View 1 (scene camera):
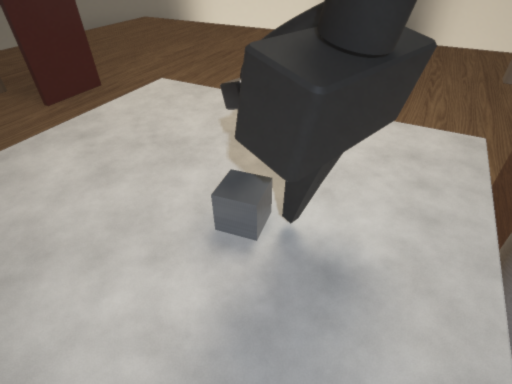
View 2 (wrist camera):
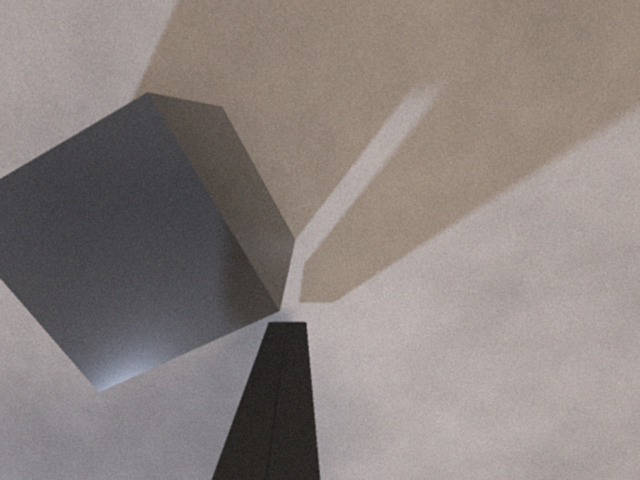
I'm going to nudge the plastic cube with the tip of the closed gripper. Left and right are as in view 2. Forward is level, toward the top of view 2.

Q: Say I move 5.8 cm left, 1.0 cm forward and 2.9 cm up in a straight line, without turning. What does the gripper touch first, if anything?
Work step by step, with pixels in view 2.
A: Path of the gripper's tip: (288, 332) to (12, 371)
Height above the table: 1.0 cm to 4.0 cm
After 3.1 cm, a finger hits the plastic cube at (151, 337).
Answer: The plastic cube
